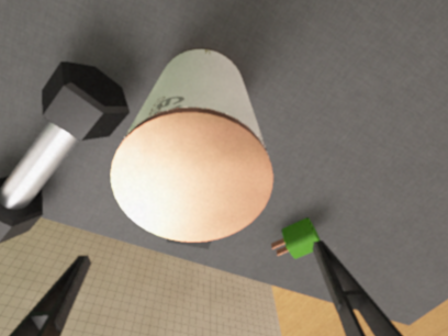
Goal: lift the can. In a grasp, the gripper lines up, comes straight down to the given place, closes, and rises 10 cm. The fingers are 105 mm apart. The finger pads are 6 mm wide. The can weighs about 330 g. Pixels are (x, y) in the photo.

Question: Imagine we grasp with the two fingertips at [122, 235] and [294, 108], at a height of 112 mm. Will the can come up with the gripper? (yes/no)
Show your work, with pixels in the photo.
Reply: Way in: clear.
The fingers overlap it by 10 mm from their tips.
Width at the pads: 65 mm
Once gripped, the pads press on it about 5° from head-on.
Weight: about 330 g
Center of mass: [199, 123], 5 mm horizontally from the middle of where it's gripped
The pads can hold that.
Answer: yes
